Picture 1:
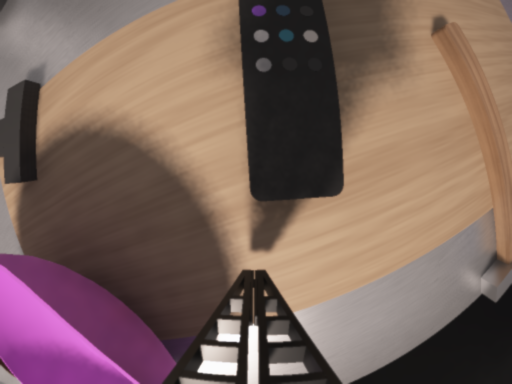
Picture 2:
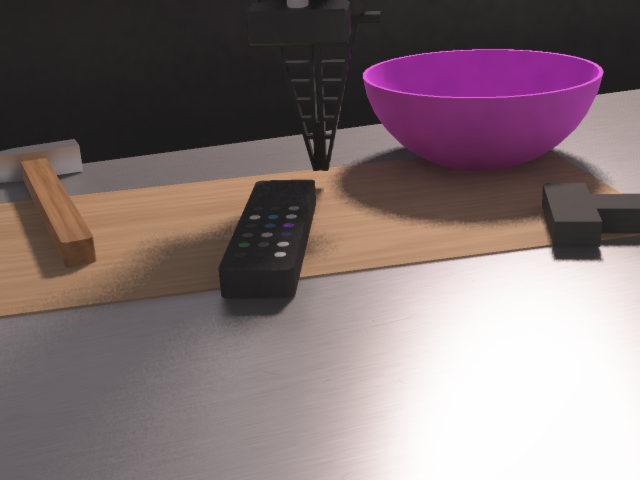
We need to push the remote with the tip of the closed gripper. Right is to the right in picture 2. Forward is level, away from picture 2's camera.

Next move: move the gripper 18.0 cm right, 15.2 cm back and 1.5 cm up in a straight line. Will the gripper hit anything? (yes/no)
no
